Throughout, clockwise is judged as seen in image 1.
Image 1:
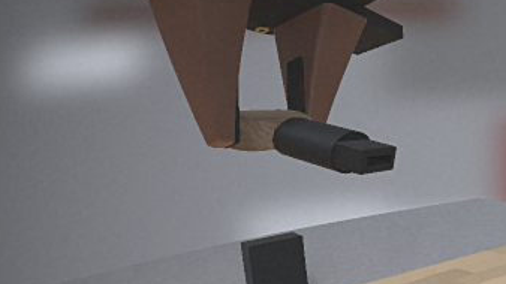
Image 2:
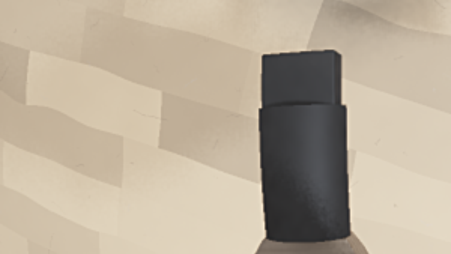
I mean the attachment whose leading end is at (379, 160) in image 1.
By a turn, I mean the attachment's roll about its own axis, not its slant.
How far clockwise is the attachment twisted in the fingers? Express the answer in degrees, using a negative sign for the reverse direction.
-6
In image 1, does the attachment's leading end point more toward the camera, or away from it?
Toward
